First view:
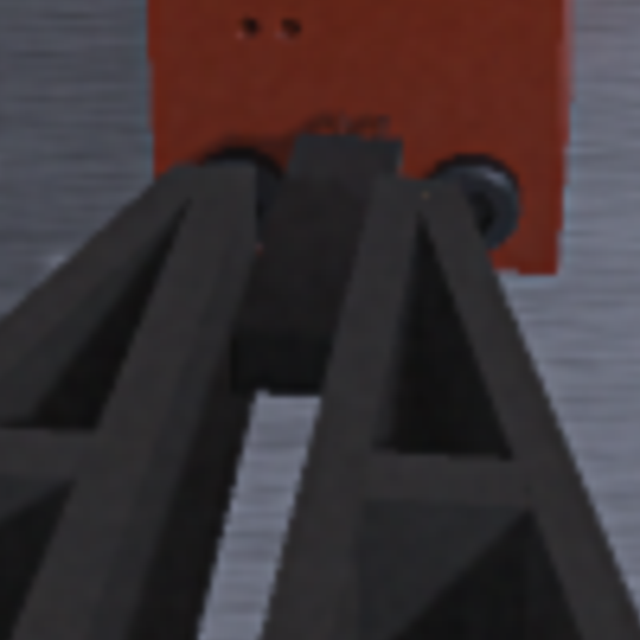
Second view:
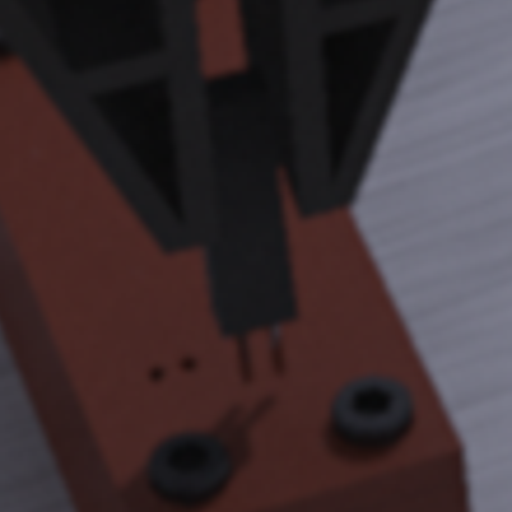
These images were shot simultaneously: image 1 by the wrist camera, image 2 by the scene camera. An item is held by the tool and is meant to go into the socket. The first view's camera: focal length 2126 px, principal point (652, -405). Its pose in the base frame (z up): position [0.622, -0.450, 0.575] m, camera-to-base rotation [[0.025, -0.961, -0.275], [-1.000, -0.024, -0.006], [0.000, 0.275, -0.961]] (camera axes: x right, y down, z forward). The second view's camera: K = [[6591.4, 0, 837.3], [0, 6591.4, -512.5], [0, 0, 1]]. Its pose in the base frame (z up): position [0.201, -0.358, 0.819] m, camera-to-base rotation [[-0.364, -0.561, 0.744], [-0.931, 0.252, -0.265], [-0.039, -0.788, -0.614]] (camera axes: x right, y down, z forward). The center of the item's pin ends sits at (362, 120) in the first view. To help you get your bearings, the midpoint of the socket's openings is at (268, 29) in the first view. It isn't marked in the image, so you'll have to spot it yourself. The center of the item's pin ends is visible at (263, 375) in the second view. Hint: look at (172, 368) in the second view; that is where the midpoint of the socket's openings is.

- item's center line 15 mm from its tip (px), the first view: (329, 237)
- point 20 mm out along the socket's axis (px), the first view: (202, 207)
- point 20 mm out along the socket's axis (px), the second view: (145, 180)
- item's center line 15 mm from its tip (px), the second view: (242, 223)
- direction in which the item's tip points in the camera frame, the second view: [0.06, 0.84, 0.54]
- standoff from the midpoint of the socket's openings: 0.0017 m
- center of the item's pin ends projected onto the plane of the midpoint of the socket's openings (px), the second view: (265, 391)
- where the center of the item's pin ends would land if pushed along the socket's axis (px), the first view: (365, 106)
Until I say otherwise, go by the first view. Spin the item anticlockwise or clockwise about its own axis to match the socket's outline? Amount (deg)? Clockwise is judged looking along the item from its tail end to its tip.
Unclear from this view: probably between 6.0° clockwise and 24.0° anticlockwise. I'd look again from closer, or from another side.
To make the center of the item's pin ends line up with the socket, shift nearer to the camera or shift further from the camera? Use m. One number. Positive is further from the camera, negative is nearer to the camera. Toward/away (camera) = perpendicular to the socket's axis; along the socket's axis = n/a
-0.0033
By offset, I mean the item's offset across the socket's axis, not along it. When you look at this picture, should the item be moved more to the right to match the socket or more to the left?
left
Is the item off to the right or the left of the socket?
It's off to the right.
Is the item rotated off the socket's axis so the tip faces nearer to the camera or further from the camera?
further
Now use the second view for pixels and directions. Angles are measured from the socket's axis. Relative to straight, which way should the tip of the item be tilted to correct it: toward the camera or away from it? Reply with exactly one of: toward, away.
away
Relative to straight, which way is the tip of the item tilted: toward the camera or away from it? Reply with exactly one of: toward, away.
toward
